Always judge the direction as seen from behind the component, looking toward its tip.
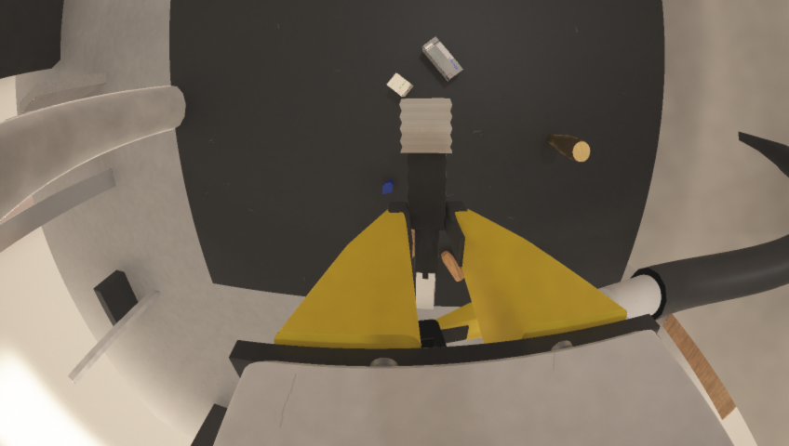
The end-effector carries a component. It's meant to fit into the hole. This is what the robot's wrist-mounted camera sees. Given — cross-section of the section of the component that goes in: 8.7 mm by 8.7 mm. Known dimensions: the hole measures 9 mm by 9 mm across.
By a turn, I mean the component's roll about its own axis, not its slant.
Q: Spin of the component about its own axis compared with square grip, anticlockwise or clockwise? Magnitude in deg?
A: 10° clockwise
